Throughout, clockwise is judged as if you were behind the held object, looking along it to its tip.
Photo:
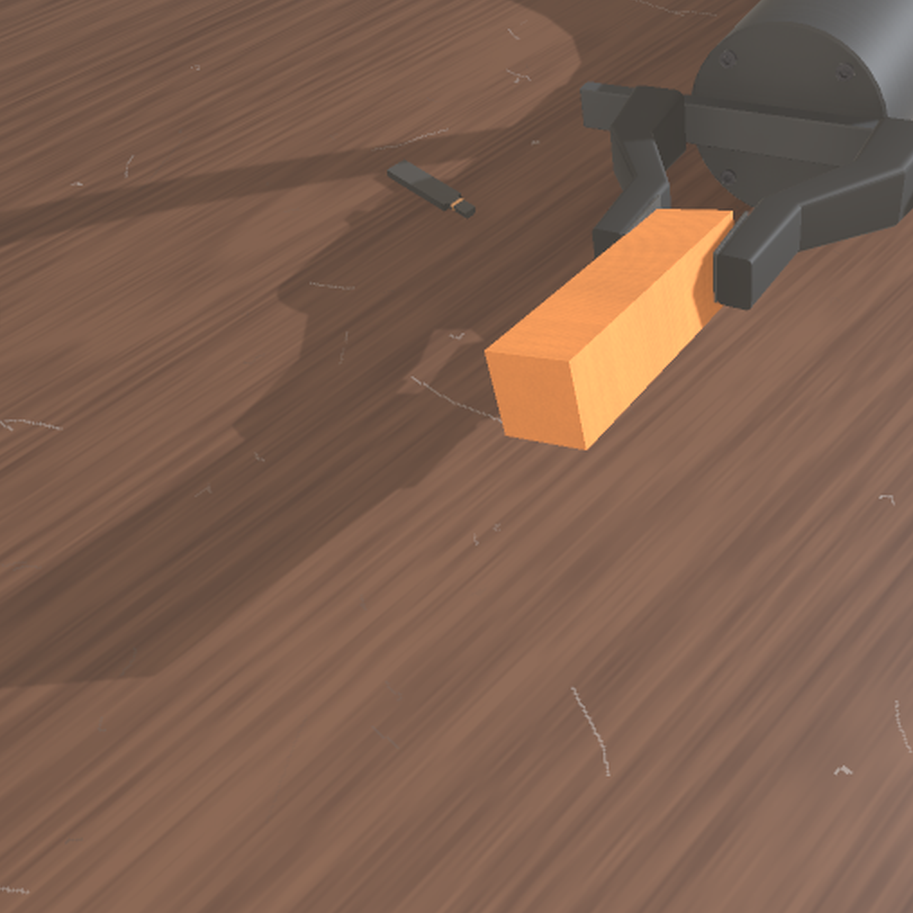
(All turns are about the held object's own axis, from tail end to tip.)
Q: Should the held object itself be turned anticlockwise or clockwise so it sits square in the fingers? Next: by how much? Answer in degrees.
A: anticlockwise, 9 degrees

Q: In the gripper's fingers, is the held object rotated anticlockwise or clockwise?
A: clockwise
